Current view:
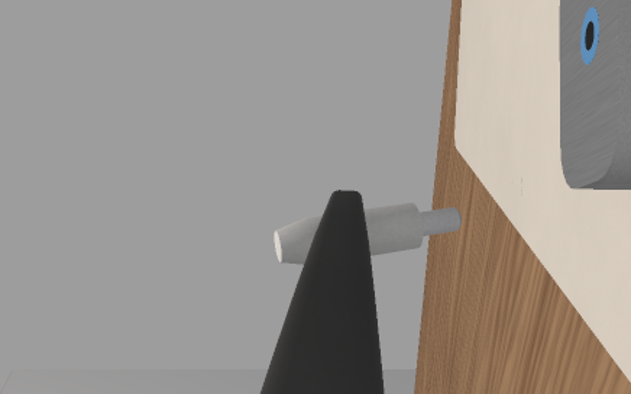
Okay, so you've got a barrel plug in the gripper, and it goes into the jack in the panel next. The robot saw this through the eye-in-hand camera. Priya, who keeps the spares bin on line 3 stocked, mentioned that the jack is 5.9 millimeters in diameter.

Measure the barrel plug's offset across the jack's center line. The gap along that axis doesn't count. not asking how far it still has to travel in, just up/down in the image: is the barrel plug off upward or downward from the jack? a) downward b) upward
a
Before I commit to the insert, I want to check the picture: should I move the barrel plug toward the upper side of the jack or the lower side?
Move it toward the upper side in the picture.
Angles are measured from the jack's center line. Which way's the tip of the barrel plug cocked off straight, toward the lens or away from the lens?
Away
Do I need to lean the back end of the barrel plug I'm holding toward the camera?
No.
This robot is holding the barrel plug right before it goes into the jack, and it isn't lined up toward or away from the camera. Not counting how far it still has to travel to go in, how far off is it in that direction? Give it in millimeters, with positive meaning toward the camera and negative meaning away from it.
-16.2 mm
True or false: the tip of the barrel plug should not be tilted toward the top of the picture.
True
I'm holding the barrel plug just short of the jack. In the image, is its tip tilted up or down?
Up
